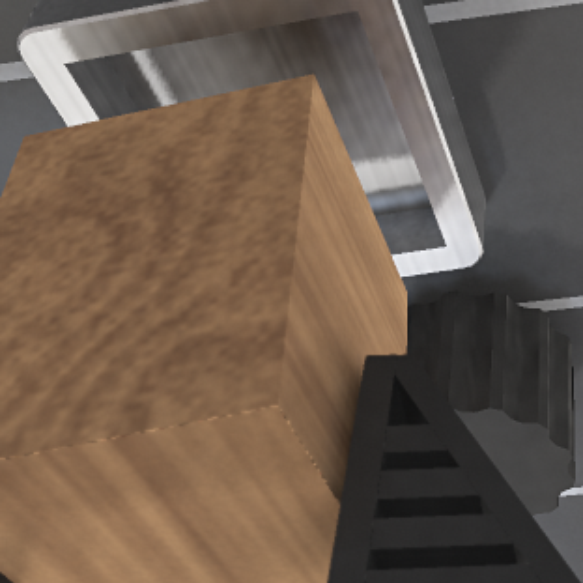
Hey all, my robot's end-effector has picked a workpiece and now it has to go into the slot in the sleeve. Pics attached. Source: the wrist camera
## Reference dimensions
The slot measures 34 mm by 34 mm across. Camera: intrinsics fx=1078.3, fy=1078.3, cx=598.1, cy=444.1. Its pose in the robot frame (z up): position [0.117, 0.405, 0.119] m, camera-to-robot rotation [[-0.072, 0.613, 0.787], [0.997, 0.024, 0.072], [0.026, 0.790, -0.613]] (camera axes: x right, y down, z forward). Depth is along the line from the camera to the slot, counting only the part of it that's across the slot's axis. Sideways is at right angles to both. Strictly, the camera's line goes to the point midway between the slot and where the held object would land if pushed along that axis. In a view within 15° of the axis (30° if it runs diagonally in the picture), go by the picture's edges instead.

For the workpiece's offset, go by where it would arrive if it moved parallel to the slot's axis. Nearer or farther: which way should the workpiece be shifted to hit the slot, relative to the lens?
Nearer
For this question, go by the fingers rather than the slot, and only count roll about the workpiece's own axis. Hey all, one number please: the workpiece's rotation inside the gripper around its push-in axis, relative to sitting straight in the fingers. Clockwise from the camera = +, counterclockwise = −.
-8°
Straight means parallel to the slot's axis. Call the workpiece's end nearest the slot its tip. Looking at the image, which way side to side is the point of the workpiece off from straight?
Left
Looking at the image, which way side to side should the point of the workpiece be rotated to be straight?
Right
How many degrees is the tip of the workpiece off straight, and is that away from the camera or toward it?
3°, away from the camera
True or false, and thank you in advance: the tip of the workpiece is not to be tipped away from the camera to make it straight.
True
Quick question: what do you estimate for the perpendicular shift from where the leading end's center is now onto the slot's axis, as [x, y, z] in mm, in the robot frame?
[-1.4, 3.2, 0.0]
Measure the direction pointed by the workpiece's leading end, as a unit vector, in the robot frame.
[0.02, -0.08, -1.00]
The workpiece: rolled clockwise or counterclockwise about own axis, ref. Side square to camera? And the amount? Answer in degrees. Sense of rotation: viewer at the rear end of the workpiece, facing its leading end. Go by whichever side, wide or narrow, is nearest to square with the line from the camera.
31° counterclockwise
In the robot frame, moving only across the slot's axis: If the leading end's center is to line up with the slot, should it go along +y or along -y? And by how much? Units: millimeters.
3.2 mm +y
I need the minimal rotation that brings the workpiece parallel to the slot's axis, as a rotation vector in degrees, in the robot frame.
[4, 1, 0]
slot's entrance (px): (271,163)
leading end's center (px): (233,221)
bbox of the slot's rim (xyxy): [63, 10, 447, 283]
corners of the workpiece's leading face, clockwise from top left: (24,135), (314,73), (407,292), (168,340)
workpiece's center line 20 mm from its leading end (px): (212,344)
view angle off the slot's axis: 40°
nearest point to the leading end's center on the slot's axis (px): (259,212)
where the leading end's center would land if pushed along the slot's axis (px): (246,171)
